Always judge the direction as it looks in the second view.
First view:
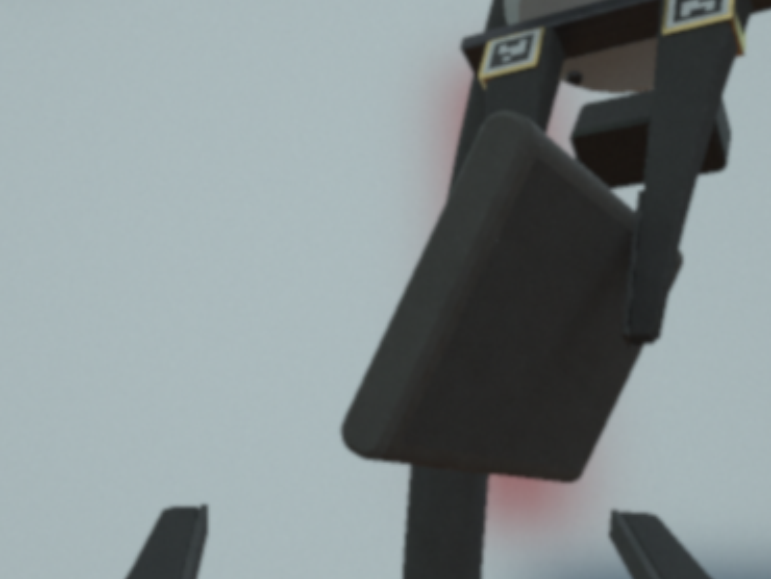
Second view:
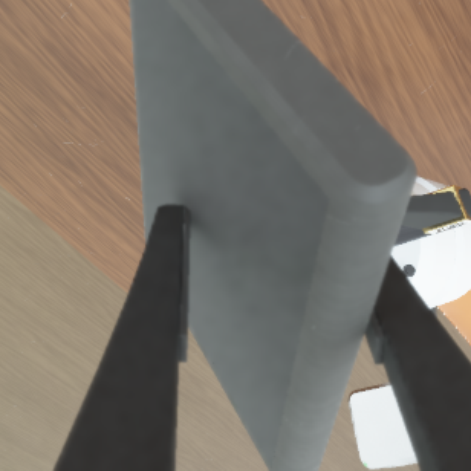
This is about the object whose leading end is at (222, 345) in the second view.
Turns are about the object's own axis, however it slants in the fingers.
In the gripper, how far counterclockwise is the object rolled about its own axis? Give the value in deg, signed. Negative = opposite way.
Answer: 29.7

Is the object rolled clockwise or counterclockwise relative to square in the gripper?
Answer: counterclockwise
